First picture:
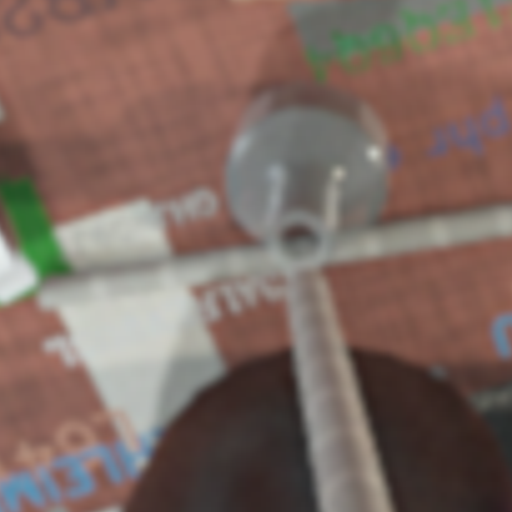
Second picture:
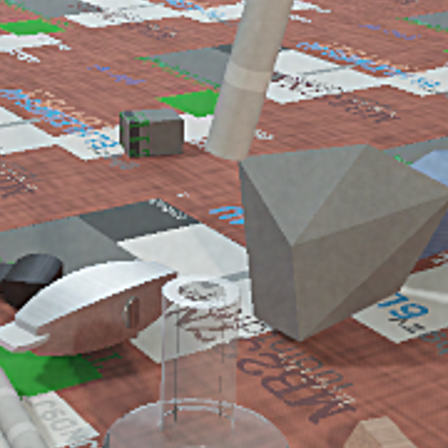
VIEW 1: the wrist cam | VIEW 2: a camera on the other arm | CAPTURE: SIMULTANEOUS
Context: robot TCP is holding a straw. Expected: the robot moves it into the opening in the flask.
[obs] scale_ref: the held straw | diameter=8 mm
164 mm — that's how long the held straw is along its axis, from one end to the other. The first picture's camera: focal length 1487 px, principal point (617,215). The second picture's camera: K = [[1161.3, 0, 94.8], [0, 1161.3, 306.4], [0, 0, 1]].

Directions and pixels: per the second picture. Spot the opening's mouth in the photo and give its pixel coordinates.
(201,291)

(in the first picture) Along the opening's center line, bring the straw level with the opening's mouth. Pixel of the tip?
(312,230)

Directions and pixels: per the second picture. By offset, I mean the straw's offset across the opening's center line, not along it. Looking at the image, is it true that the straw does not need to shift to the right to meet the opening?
Yes

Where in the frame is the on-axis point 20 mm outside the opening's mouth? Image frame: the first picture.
(294,280)

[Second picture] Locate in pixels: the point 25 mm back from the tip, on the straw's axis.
(264,18)

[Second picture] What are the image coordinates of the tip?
(226,151)

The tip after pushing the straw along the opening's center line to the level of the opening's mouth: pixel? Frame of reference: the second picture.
(219,296)

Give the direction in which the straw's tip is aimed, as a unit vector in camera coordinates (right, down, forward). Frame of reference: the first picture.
[-0.25, -0.18, 0.95]

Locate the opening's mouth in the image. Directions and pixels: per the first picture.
(299,242)

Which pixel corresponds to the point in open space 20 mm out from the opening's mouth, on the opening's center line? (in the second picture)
(205,195)

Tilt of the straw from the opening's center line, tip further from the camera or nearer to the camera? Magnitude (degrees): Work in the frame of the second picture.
Further, 2 deg

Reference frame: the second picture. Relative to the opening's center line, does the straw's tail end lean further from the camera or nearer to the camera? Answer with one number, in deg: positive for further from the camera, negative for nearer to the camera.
-2

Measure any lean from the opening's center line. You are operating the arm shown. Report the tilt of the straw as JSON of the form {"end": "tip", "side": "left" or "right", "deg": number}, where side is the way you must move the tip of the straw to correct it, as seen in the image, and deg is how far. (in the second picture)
{"end": "tip", "side": "right", "deg": 13}

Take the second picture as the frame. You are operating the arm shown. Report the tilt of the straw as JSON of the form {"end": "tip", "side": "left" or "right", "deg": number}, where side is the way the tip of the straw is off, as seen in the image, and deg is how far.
{"end": "tip", "side": "left", "deg": 13}

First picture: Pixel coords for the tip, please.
(305,286)

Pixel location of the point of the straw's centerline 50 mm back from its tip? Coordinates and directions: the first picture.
(320,352)
